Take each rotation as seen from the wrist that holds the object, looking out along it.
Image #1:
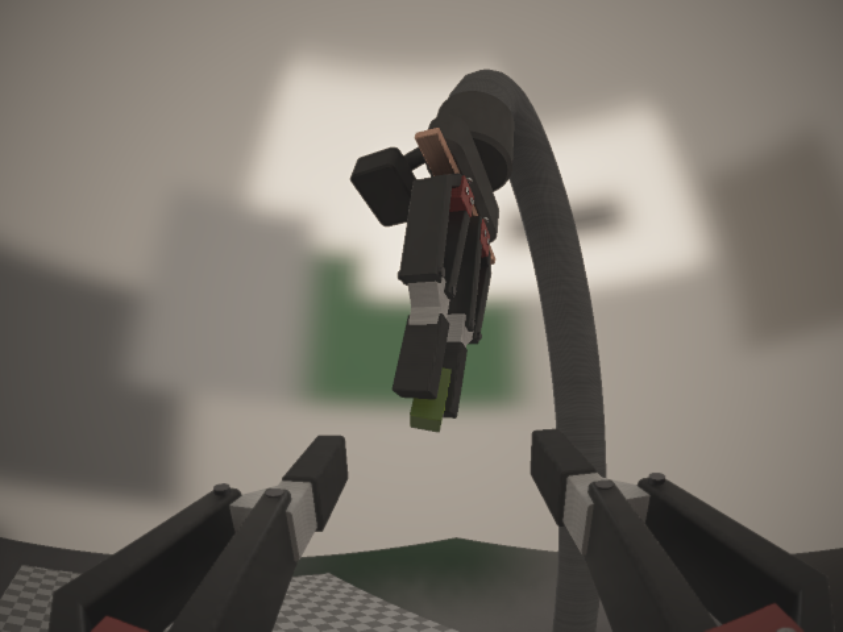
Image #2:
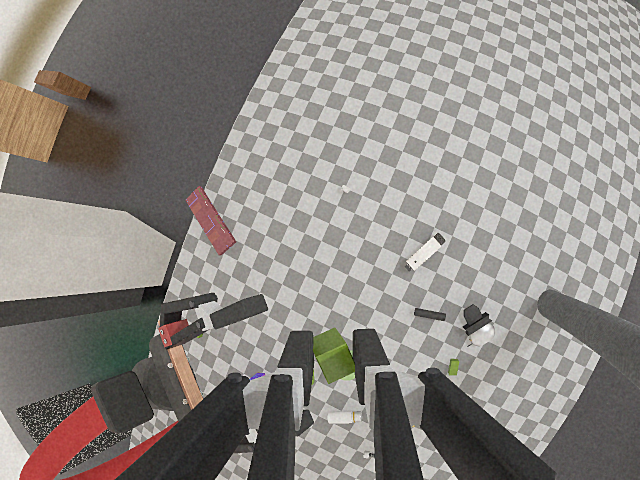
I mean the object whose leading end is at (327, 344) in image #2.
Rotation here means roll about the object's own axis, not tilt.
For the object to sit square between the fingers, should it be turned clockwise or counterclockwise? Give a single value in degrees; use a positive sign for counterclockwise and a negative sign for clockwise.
-22
